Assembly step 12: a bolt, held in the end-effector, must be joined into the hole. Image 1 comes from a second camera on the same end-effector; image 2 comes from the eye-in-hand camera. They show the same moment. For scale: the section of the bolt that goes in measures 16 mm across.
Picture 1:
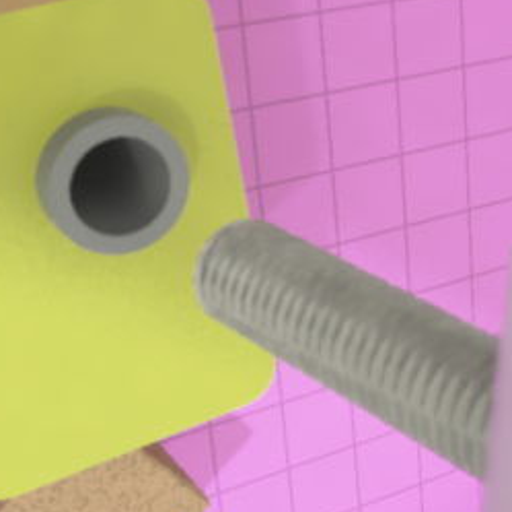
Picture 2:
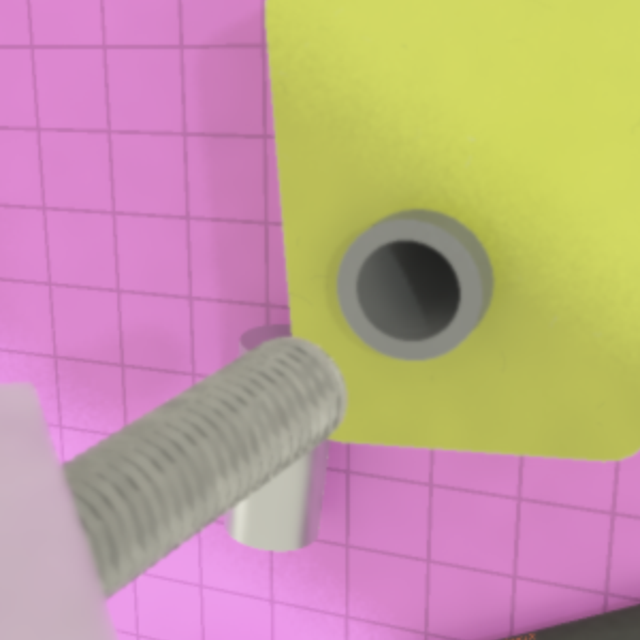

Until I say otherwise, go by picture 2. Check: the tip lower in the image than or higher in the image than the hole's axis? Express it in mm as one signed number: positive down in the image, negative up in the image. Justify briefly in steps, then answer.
Tip at [297, 389], hole at [407, 291]
Gap along the axis ≈ 45.2 mm
Pushed straight in, it lands at [401, 294]
Its miss has a component of 3.9 px down in the image
Scale that way ≈ 5.86 px/mm
Offset = 3.9 / 5.86 = 0.7 mm
=> 0.7
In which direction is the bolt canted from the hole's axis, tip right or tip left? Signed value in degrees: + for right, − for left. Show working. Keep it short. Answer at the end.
Tip at [297, 389]
30 mm back along its center line: [180, 467]
If it were straight, that would be at [205, 473]
The difference has a component of 27.3 px left
At about 7.66 px/mm, that's 27.3 / 7.66 = 3.6 mm
Its tail end leans asin(3.6 / 30) = 7° that way, so its tip points right
=> 7
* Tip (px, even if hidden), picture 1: [240, 269]
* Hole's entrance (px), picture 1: [121, 186]
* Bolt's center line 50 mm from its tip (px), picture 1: [464, 393]
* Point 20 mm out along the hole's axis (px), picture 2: [366, 329]
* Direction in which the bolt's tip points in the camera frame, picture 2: [0.62, -0.34, 0.70]
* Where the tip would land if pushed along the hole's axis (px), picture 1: [126, 182]
